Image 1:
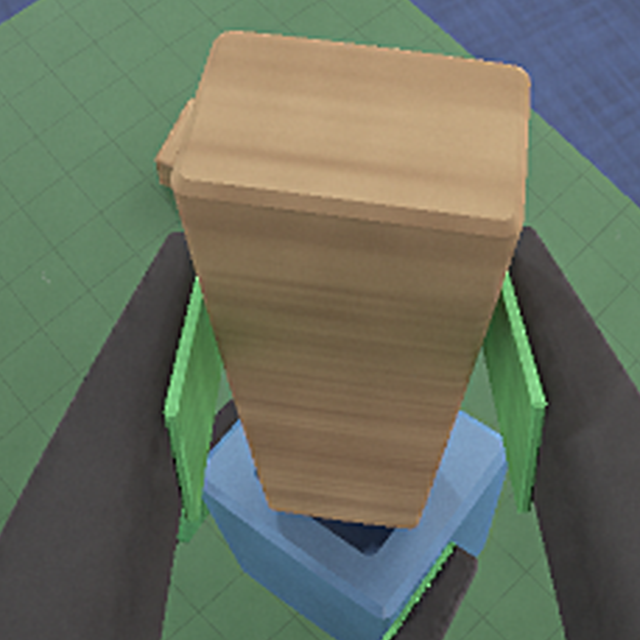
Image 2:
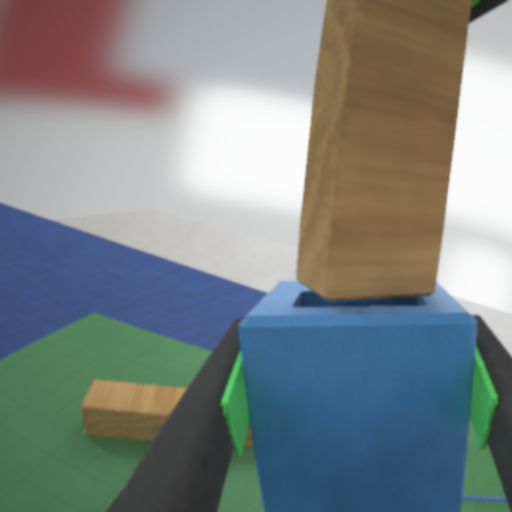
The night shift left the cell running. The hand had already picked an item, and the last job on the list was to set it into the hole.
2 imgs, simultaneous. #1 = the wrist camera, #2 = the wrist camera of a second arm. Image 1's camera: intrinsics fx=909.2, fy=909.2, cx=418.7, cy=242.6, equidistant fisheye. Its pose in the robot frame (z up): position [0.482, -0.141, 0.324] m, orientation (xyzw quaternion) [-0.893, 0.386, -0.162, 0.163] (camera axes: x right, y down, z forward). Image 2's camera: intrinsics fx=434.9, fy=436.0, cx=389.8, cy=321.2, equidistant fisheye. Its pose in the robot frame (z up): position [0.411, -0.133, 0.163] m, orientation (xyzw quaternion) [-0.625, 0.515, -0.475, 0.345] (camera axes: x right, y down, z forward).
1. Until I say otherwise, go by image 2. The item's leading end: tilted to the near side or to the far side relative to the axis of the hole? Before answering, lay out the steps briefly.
If it were straight, the item would be seen about 79° from end-on
It's seen about 76° from end-on
Its rear end leans 79 - 76 = 3° to the near side, so its leading end points to the far side
=> far side
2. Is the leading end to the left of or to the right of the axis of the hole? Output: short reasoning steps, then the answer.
Leading end at (365, 288), hole at (359, 297)
Gap along the axis ≈ 2.0 mm
Pushed straight in, it lands at (365, 296)
Its miss has a component of 6.1 px right
Scale that way ≈ 3.91 px/mm
Offset = 6.1 / 3.91 = 1.6 mm
=> right
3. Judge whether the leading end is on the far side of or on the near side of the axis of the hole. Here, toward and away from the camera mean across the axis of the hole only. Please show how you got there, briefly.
Image 2: leading end at (365, 288), hole at (359, 297)
Image 1: leading end at (348, 475), hole at (339, 479)
Let g be the gap along the axis, d the offset away from image 2's camera, and s the offset to the right in image 2
s ≈ 1.6 mm
In image 2 it looks 2.2 mm out along the axis: 0.98 g + 0.21 d = 2.2
In image 1 it looks 2.0 mm across the axis (right is positive): 0.72 d + 0.69 s = 2.0
Solving: g = 2.0 mm, d = 1.2 mm
=> far side
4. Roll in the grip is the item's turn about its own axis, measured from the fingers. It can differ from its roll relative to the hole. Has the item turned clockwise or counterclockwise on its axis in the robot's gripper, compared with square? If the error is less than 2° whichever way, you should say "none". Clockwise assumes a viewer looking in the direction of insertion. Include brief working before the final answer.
Across its leading end, its midline runs from (312, 291) to (411, 286)
Square in the fingers, that would run from (317, 293) to (406, 284)
So it's rolled about 9° clockwise
=> clockwise
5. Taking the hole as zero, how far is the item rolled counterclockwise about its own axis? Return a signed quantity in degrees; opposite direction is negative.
29
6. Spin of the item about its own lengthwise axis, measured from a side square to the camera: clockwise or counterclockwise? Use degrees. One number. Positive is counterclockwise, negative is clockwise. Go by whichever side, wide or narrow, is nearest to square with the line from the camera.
32
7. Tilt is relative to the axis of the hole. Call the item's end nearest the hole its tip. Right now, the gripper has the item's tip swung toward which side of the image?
Left
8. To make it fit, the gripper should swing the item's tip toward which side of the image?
Right
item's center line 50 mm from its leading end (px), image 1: (349, 391)
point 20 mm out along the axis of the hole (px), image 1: (333, 441)
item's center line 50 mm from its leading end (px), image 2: (387, 92)
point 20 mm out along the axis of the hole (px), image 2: (358, 218)
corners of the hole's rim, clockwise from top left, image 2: (301, 290), (416, 289), (428, 305), (290, 307)
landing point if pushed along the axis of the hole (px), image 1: (348, 478)
